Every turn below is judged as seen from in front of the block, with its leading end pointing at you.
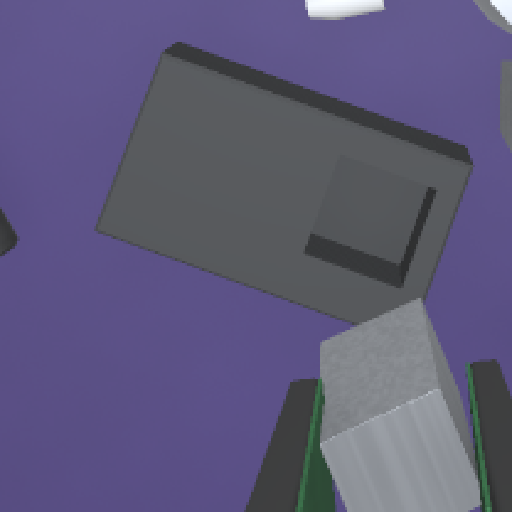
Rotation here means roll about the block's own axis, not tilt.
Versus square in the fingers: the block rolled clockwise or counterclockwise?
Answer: Clockwise
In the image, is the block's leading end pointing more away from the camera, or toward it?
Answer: Away
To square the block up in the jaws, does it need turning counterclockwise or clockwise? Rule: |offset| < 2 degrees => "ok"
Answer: Counterclockwise
